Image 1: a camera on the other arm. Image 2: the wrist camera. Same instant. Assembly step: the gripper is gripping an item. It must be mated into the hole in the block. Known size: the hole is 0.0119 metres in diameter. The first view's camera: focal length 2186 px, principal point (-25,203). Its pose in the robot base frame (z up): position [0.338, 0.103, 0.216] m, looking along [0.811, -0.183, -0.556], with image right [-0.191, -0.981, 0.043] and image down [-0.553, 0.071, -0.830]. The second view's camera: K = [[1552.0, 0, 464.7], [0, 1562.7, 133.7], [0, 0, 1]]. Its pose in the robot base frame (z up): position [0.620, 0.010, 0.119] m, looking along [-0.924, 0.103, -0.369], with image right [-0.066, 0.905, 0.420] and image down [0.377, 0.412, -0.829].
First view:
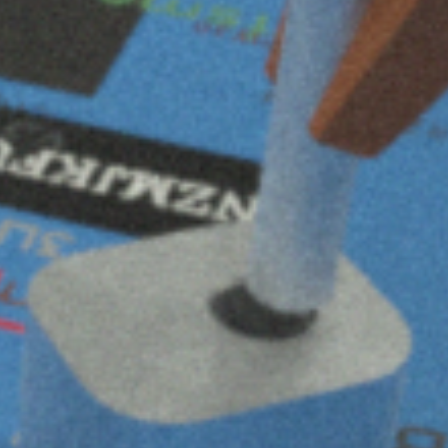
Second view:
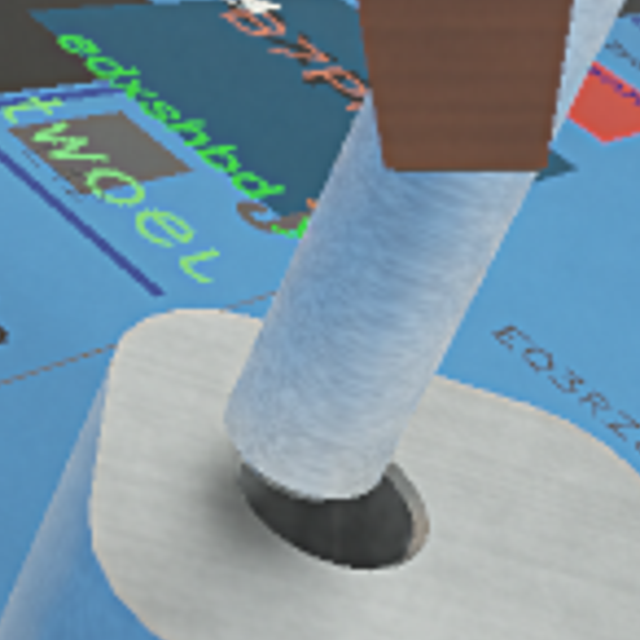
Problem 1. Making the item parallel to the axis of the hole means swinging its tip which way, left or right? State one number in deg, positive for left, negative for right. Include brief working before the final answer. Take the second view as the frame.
Tip at (295,459)
20 mm back along its center line: (422,194)
If it were straight, that would be at (426,197)
The difference has a component of 4.8 px left
At about 17.3 px/mm, that's 4.8 / 17.3 = 0.3 mm
Its top leans asin(0.3 / 20) = 1° that way, so its tip points right
Answer: +1
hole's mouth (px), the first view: (262,306)
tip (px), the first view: (287,296)
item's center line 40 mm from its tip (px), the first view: (337,4)
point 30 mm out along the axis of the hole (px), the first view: (293,93)
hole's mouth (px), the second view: (333,491)
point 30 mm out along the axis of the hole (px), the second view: (540,90)
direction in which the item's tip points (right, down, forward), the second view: [-0.41, 0.84, 0.36]
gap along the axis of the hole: 1.2 mm
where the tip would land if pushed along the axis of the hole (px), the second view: (287,473)
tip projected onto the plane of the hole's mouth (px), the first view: (286,304)
